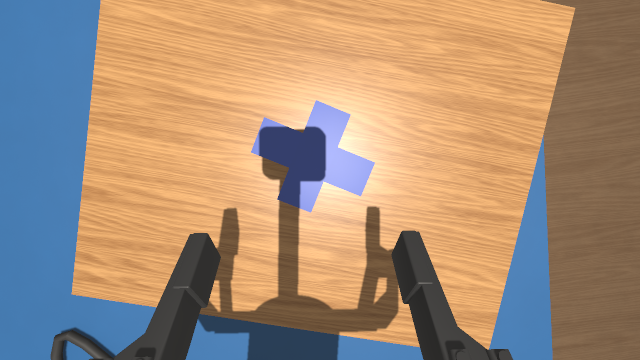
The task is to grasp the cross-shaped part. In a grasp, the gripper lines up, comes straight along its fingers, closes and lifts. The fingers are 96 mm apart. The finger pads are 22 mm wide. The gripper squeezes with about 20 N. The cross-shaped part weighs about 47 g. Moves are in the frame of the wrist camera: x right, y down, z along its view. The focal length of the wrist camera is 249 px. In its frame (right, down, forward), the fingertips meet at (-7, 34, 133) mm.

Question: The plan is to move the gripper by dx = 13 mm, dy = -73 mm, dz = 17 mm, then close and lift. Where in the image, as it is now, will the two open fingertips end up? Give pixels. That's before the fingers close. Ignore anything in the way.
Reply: (249, 115) and (409, 115)

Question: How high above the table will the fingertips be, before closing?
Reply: 36 mm

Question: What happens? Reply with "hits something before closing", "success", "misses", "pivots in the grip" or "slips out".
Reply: misses

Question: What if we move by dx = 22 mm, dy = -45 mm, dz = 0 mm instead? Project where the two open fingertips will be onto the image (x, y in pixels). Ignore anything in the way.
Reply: (257, 159) and (437, 158)

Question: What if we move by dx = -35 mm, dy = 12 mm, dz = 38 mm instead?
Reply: (187, 248) and (328, 246)
